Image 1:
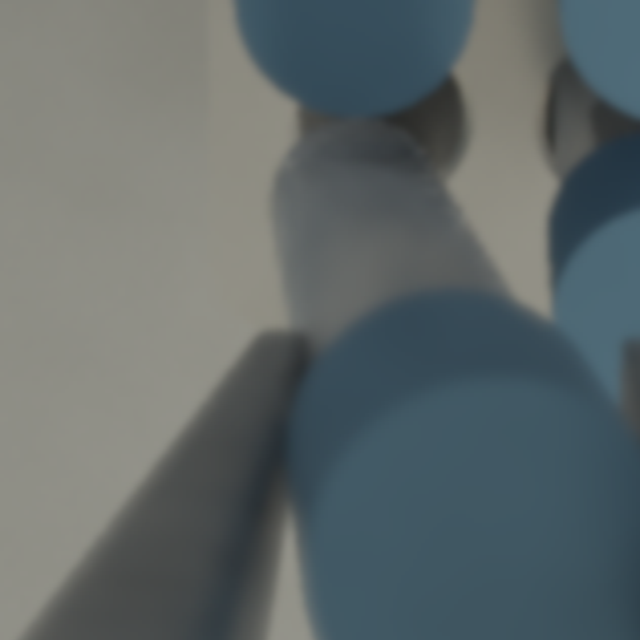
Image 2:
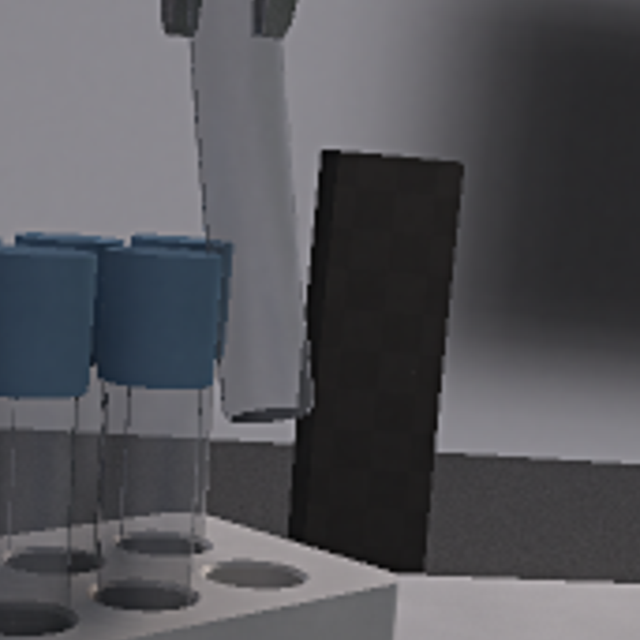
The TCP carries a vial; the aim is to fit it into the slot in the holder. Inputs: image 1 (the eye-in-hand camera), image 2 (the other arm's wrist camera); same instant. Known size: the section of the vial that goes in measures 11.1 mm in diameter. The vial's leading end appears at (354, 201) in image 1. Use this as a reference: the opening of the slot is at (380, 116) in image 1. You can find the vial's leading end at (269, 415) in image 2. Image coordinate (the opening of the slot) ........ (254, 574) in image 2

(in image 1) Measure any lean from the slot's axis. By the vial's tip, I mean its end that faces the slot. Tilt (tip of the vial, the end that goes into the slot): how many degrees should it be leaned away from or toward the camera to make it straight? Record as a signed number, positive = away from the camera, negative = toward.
-9°

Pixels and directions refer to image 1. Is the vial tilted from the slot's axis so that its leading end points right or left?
Left

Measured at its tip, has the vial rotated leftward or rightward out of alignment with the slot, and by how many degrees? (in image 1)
Leftward, 6°
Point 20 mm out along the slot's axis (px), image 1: (367, 203)
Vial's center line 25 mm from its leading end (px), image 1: (386, 284)
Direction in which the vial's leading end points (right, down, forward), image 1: [-0.11, -0.02, 0.99]
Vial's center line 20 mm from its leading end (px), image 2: (253, 250)
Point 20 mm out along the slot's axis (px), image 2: (265, 414)
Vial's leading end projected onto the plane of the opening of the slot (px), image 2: (258, 575)
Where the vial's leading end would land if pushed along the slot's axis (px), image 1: (369, 115)
